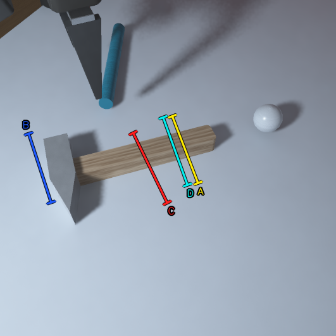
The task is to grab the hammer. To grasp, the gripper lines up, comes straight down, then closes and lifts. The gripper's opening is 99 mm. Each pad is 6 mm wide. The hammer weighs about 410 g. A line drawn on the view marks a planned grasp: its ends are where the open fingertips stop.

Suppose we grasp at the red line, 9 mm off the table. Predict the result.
It swings in the fingers, since they grip too far from its center of mass.
